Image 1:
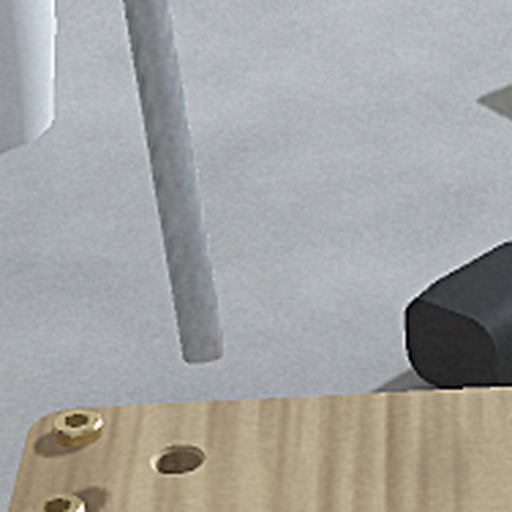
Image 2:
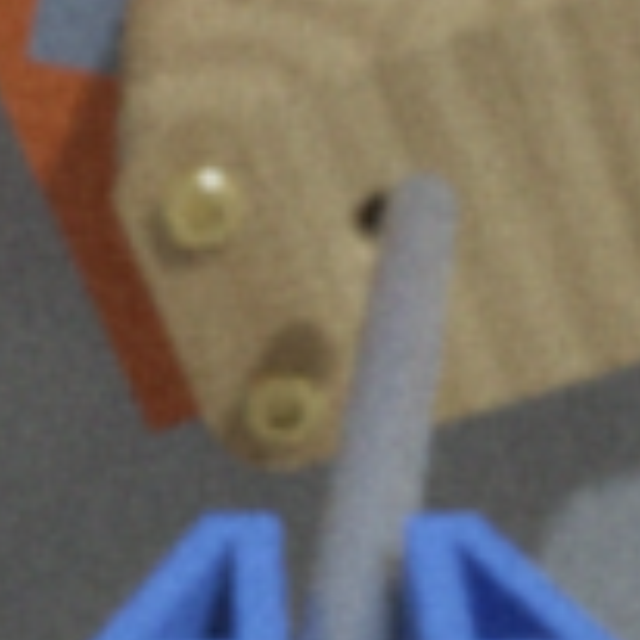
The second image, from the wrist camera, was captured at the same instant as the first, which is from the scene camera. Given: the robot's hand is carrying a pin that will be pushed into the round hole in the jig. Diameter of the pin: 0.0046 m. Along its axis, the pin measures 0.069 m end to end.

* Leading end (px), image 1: (204, 355)
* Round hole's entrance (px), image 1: (177, 459)
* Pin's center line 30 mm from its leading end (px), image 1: (158, 77)
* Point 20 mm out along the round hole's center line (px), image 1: (158, 290)
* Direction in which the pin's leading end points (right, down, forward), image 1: [0.13, 0.95, 0.29]
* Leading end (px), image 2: (421, 207)
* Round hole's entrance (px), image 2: (388, 227)
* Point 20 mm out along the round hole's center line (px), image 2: (409, 379)
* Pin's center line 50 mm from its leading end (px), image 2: (364, 555)
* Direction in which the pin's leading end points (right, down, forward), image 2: [0.13, -0.40, 0.90]
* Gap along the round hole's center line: 9.2 mm
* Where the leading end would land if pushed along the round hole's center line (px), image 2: (411, 144)
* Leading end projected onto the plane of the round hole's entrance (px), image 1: (212, 431)
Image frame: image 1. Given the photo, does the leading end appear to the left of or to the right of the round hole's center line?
Right
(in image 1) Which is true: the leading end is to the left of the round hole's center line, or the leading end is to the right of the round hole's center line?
Right
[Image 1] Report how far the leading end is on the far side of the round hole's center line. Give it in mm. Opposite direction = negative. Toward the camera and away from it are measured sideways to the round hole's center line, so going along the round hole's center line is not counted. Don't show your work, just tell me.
+4.9
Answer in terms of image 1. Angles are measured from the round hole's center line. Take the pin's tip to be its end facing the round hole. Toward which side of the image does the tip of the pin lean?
Right
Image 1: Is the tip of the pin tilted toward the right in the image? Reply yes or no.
yes
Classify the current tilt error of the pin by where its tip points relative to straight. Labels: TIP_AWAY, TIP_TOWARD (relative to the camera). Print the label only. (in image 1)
TIP_TOWARD
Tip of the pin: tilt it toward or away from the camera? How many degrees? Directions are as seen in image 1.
Away, 11°
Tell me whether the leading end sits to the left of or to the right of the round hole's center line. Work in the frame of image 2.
Right
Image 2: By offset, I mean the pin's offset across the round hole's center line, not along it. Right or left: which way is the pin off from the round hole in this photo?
It's off to the right.
